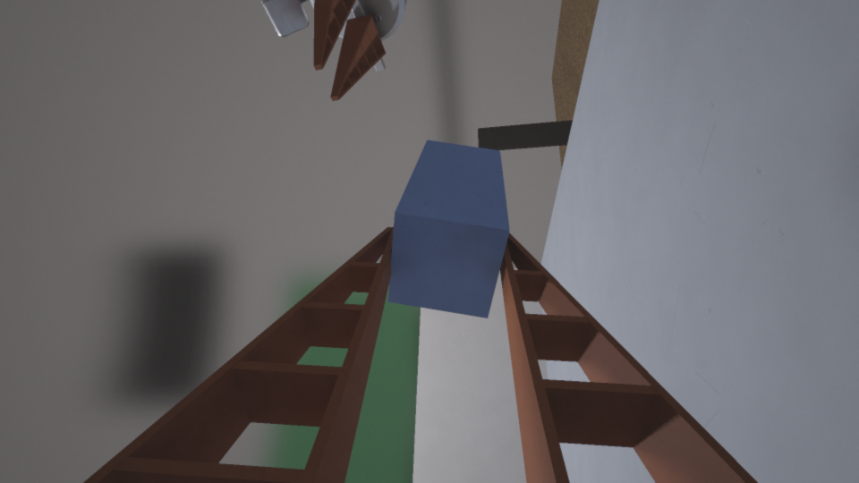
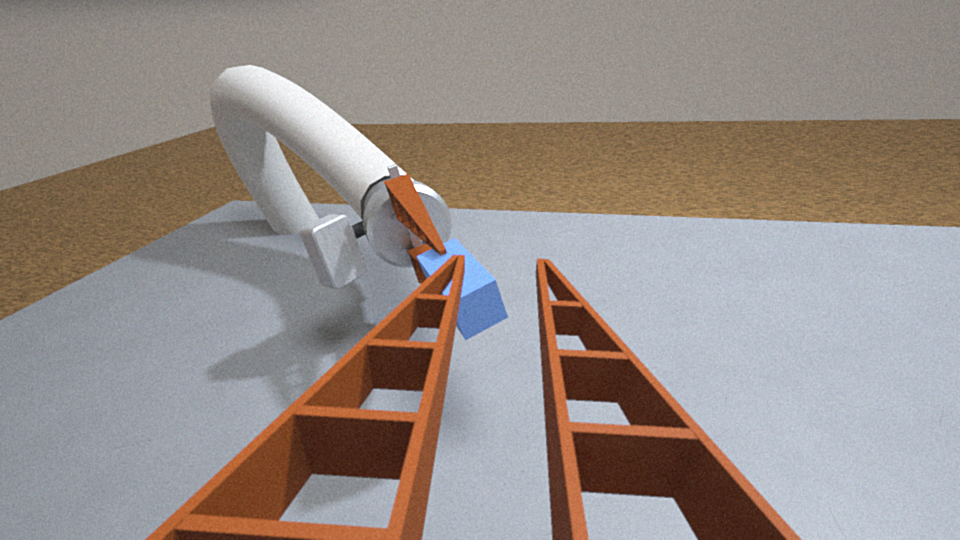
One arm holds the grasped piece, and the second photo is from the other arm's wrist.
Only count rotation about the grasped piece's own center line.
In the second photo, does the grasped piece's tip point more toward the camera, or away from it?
toward
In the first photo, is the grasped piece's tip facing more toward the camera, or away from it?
away
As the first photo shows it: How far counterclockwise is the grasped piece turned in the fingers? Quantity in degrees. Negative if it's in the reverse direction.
-5
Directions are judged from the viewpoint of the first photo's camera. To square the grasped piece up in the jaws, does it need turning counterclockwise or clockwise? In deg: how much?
counterclockwise, 5°
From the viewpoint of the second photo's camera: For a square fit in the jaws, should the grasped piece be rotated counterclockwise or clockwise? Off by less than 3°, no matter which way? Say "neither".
clockwise
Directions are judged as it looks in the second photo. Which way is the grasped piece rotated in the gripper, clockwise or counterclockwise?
counterclockwise
